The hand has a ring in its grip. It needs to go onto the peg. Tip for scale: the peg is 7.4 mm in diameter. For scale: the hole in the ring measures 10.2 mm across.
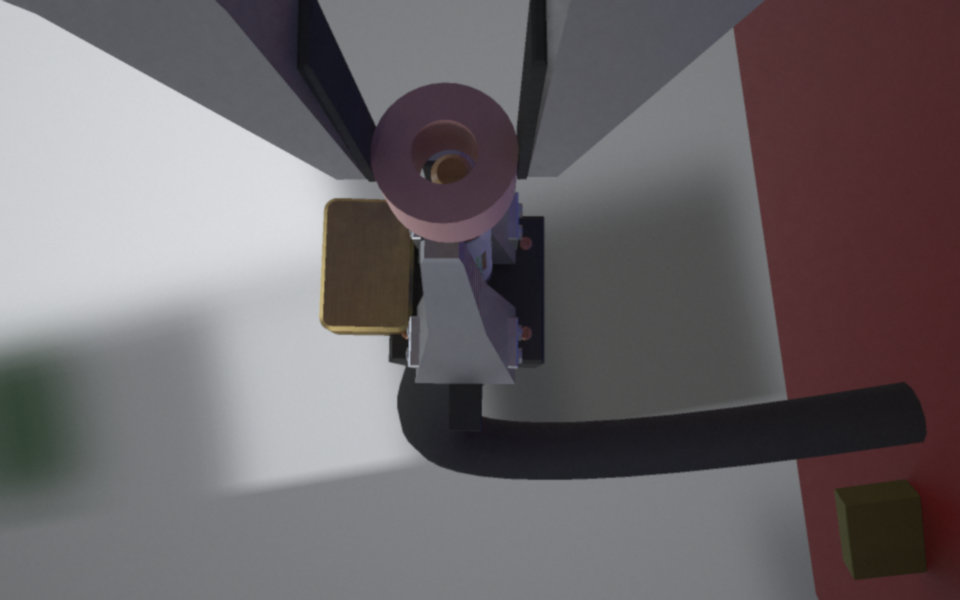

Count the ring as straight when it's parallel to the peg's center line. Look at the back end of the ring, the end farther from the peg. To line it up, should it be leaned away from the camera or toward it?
Toward it
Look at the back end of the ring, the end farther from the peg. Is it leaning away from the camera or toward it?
Away
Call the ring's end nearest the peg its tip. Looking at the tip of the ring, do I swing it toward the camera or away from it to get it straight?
Away
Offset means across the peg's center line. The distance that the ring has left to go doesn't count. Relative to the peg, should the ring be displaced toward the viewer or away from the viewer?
Away from the viewer
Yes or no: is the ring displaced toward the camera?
Yes
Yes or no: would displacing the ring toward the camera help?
No
